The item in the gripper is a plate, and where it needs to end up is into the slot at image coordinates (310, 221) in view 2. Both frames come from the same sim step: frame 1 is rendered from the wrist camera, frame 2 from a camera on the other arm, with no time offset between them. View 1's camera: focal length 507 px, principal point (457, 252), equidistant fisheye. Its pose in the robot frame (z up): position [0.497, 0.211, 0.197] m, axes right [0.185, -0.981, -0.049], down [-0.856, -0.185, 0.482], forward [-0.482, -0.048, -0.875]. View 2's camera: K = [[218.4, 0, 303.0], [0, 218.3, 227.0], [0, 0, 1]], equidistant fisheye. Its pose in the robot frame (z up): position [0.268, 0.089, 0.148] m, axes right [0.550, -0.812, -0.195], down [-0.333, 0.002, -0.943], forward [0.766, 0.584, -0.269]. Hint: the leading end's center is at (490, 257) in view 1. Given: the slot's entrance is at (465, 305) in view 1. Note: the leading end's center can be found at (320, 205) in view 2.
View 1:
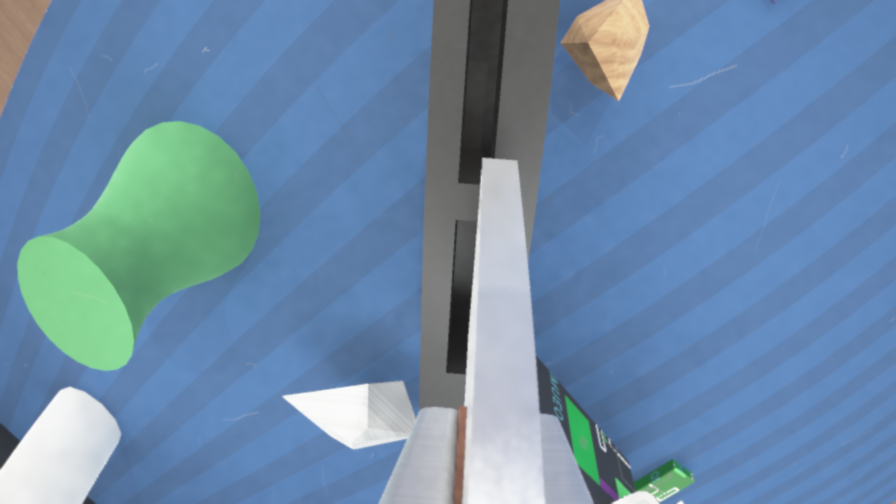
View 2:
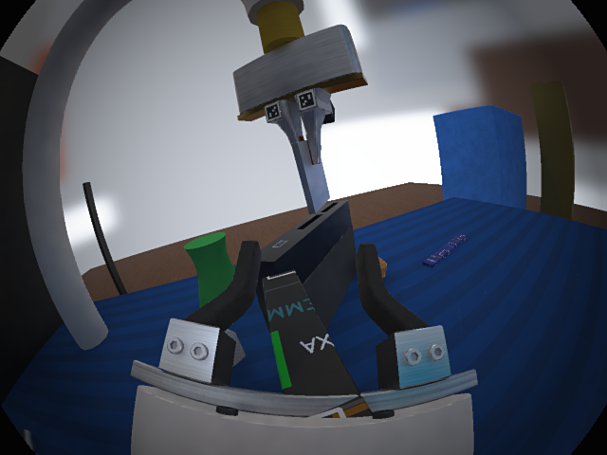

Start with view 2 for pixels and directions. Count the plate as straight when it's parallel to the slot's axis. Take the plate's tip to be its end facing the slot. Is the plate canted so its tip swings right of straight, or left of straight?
Right
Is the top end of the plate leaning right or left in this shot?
Left.
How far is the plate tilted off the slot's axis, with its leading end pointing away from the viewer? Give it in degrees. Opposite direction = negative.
5.8
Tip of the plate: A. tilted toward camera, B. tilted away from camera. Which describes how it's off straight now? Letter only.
B
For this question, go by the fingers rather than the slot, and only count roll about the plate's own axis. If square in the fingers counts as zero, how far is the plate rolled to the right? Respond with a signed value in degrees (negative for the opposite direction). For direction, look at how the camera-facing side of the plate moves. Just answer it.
0.6
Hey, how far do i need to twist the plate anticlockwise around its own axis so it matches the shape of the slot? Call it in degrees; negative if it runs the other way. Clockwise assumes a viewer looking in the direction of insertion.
-0.6
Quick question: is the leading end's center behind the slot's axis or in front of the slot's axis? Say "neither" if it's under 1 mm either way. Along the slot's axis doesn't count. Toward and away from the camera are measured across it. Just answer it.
behind
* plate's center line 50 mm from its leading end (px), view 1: (486, 480)
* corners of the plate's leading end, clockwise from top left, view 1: (482, 157), (517, 160), (495, 335), (468, 333)
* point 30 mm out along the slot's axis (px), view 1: (459, 394)
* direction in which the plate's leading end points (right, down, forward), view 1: [0.06, -0.58, 0.81]
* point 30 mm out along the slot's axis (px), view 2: (304, 189)
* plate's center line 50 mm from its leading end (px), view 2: (308, 155)
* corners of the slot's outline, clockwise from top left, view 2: (296, 229), (316, 214), (323, 214), (303, 229)
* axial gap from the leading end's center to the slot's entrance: 10 mm
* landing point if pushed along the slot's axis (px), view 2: (322, 215)
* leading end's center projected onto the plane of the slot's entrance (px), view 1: (490, 235)
